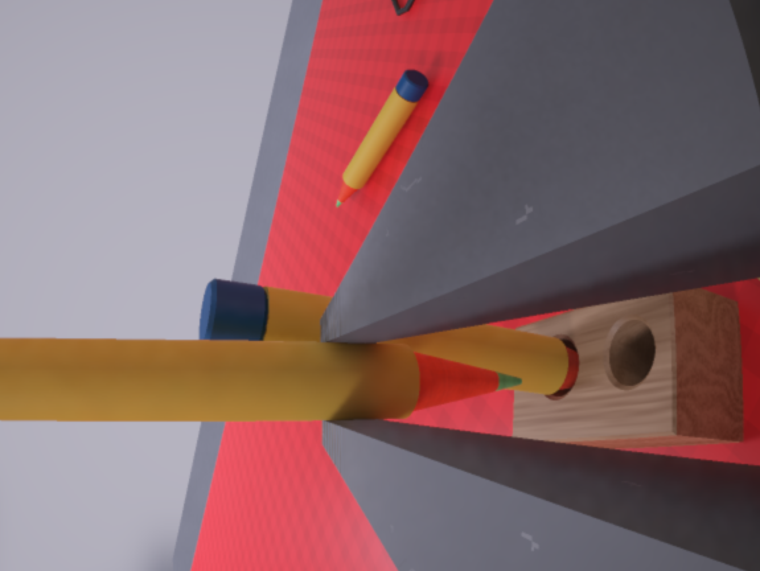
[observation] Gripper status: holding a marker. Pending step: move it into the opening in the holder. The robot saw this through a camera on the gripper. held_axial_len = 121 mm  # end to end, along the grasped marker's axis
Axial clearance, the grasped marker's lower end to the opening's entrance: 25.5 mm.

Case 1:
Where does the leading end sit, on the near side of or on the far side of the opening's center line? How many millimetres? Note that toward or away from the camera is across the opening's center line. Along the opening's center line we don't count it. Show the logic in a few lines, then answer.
Leading end at (520, 381), opening at (628, 352)
Gap along the axis ≈ 25.5 mm
Pushed straight in, it lands at (599, 393)
Its miss has a component of 22.5 px to the far side
Scale that way ≈ 2.84 px/mm
Offset = 22.5 / 2.84 = 7.9 mm
Final answer: Far side, 7.9 mm

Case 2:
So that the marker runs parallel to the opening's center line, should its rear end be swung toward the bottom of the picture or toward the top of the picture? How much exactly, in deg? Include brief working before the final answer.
Leading end at (520, 381)
50 mm back along its center line: (308, 381)
If it were straight, that would be at (311, 351)
The difference has a component of 29.7 px toward the bottom of the picture
At about 5.2 px/mm, that's 29.7 / 5.2 = 5.7 mm
Its rear end leans asin(5.7 / 50) = 7° that way, so its leading end points toward the top of the picture
Final answer: Up, 7°
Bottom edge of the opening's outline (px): (623, 385)
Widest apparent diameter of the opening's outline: 67 px
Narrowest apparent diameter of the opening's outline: 45 px
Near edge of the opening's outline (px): (651, 355)
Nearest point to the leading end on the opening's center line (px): (549, 335)
